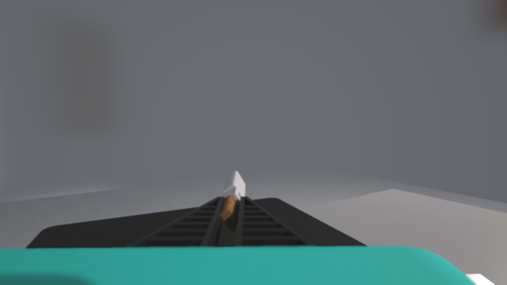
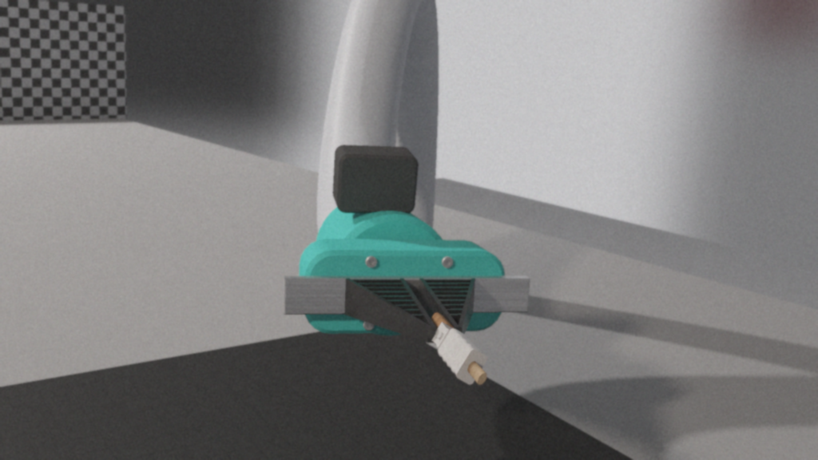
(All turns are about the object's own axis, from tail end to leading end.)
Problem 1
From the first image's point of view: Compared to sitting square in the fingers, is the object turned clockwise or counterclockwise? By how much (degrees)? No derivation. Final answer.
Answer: 30° counterclockwise

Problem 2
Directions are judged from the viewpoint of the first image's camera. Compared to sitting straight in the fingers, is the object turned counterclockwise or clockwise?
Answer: Counterclockwise
